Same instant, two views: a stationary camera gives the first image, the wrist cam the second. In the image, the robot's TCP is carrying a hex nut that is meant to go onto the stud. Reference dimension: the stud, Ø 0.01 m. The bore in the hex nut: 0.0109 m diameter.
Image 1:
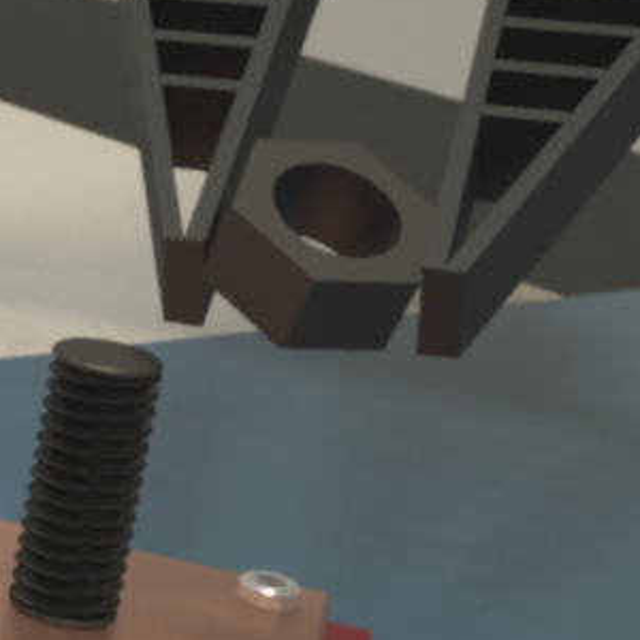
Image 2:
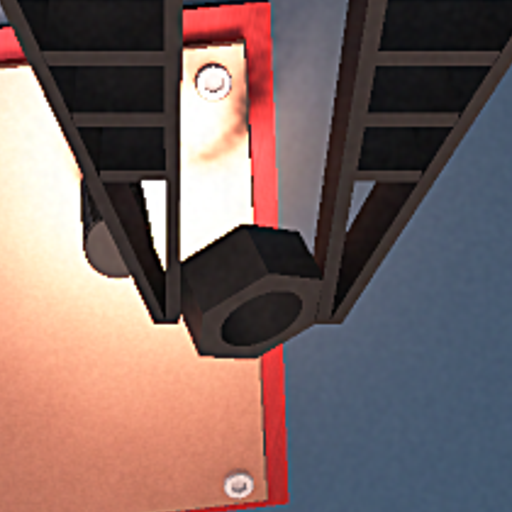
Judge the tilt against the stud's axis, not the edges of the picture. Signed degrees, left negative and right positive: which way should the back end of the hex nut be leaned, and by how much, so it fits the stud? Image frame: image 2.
-8°
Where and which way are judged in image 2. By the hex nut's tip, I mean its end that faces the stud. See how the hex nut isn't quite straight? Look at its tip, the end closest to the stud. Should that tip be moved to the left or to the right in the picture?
Right
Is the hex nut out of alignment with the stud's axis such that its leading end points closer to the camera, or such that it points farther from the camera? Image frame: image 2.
closer
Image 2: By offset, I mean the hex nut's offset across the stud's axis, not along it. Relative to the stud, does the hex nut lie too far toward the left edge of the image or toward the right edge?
It lies too far toward the right edge.
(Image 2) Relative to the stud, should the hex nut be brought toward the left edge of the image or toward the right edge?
It should be brought toward the left edge.
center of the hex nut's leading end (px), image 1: (300, 280)
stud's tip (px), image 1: (108, 353)
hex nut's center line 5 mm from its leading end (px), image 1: (321, 239)
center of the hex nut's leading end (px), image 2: (236, 267)
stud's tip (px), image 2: (119, 247)
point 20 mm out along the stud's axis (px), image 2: (127, 314)
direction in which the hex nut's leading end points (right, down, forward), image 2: [-0.33, -0.76, 0.56]
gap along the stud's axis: 9.6 mm
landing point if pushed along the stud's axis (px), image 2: (225, 238)
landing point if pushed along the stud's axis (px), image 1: (278, 389)
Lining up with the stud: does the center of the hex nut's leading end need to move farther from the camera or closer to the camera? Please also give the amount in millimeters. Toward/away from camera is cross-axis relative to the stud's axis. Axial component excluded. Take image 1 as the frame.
farther, 1.2 mm
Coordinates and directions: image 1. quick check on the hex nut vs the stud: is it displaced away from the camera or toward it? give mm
toward the camera, 1.2 mm
